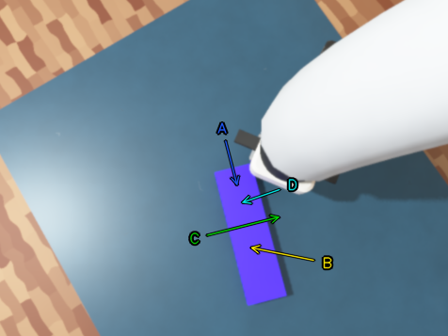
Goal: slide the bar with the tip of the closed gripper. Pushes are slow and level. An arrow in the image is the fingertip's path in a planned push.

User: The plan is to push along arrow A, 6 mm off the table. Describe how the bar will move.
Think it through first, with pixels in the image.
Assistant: The push goes from [225, 140] to [236, 184].
In the image, it goes mostly down.
The center of mass is at [249, 232].
The push's line passes through the center of mass.
Pushing down, through the center of mass, slides it with almost no turn.
Answer: It slides along with almost no turn.
